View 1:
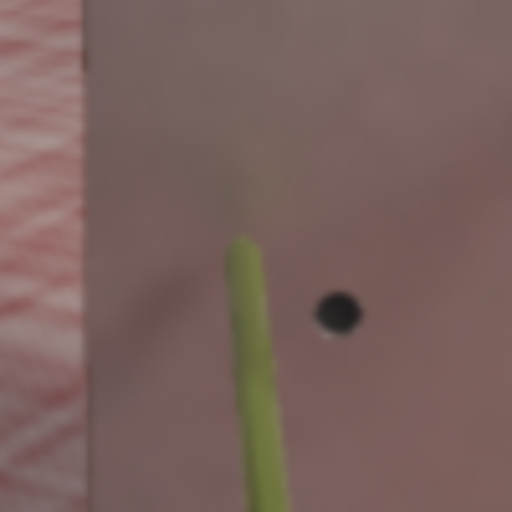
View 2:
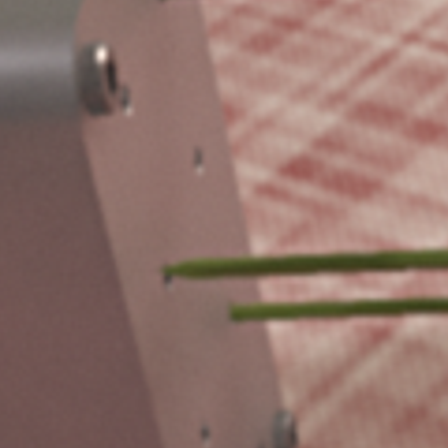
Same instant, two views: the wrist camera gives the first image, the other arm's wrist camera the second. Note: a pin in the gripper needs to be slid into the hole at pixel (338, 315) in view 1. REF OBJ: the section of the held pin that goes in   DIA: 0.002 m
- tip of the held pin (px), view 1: [240, 238]
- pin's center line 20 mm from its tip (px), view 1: [254, 379]
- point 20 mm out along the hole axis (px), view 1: [358, 460]
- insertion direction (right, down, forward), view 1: [0.01, -0.47, 0.89]
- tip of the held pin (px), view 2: [159, 270]
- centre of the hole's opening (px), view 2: [168, 277]
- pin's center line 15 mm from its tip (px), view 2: [321, 264]
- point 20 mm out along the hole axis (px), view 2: [376, 269]
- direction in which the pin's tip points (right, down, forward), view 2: [-1.00, 0.03, 0.05]
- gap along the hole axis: 1 mm
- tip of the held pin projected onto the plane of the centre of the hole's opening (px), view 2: [148, 271]
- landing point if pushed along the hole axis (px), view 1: [240, 231]
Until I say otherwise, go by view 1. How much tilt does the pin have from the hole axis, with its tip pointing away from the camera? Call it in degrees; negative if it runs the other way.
0
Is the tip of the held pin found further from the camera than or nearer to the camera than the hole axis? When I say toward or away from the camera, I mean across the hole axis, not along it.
nearer
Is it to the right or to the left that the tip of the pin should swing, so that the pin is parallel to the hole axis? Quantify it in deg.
right, 1°
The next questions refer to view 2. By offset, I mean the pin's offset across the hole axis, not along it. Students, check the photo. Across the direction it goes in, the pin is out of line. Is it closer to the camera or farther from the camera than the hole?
Closer
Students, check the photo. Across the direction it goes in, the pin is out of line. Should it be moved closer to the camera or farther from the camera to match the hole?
Farther
